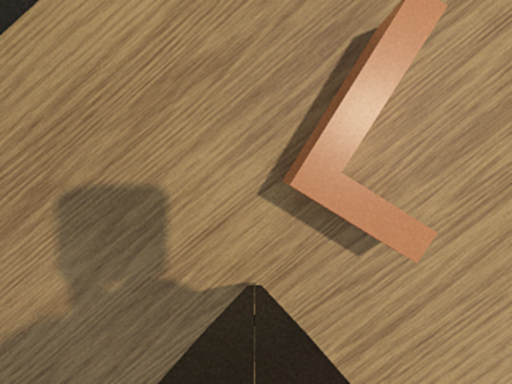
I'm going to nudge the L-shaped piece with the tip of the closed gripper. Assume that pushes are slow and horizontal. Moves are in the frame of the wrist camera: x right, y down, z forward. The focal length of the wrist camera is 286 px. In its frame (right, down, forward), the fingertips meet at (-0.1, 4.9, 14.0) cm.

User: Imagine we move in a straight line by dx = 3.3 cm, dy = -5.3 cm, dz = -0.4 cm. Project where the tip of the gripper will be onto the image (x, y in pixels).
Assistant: (324, 183)

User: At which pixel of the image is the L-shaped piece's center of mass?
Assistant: (356, 143)

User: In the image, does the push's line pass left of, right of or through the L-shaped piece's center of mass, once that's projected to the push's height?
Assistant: Through it

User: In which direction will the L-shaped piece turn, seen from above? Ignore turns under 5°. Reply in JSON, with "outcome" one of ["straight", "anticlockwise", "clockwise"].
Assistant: {"outcome": "straight"}
